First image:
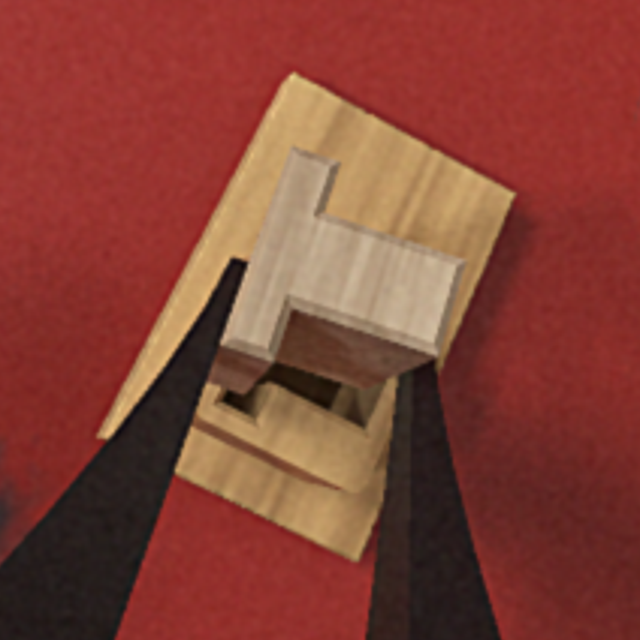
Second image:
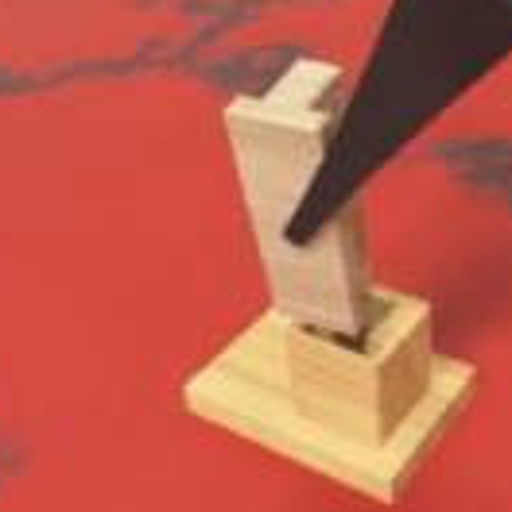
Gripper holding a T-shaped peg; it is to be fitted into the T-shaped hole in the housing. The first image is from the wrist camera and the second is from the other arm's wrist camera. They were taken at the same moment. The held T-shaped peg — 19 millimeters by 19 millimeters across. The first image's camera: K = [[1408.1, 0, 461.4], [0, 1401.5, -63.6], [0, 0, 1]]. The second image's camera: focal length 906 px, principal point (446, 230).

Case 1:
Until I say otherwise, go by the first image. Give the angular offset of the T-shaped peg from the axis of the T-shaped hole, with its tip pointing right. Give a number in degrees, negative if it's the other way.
9
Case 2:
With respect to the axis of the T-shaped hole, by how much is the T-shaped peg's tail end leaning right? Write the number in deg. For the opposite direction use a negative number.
-9
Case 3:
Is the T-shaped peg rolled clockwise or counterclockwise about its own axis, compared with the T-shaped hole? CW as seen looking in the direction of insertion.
Counterclockwise
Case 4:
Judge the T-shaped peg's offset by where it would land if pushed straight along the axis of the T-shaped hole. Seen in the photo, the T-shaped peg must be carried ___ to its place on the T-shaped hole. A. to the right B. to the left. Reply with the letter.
A
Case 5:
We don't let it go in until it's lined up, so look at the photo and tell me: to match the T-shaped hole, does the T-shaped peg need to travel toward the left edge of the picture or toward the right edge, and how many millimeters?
Toward the right edge, 4.6 mm
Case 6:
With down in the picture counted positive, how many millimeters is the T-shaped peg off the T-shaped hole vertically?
-3.8 mm
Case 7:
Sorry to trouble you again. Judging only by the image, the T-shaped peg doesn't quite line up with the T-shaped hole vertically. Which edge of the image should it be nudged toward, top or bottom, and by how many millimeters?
Bottom, 3.8 mm
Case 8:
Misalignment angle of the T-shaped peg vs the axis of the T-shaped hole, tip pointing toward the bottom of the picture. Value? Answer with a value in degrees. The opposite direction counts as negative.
3
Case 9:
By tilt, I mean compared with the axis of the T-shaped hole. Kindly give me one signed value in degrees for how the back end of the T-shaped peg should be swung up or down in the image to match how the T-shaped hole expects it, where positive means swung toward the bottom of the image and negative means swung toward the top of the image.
+3°
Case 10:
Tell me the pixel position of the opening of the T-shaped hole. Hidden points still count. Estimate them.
(319, 364)
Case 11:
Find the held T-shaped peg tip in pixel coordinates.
(303, 331)
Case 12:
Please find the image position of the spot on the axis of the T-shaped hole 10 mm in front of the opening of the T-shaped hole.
(338, 363)
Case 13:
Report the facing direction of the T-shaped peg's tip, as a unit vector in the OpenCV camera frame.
[-0.19, 0.35, 0.92]
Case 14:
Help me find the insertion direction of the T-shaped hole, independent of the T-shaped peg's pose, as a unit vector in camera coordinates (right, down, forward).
[-0.33, 0.29, 0.90]
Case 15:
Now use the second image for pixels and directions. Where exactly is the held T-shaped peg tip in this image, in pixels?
(336, 297)
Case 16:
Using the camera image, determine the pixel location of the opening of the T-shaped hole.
(358, 317)
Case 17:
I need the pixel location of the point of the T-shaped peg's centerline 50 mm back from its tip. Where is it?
(300, 114)
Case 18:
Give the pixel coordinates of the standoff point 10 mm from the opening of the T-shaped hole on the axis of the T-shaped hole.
(356, 284)
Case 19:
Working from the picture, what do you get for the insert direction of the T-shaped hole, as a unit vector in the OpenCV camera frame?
[-0.01, 0.82, 0.57]
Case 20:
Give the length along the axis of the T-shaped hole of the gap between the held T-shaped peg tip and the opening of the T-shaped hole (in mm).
9.6 mm
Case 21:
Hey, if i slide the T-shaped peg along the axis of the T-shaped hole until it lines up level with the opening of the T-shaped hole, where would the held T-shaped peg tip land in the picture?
(339, 329)
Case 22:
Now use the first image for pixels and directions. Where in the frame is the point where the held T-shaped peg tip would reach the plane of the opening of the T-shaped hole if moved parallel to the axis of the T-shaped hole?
(286, 334)
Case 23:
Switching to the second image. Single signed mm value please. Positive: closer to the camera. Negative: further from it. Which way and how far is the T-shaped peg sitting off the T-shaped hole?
3.7
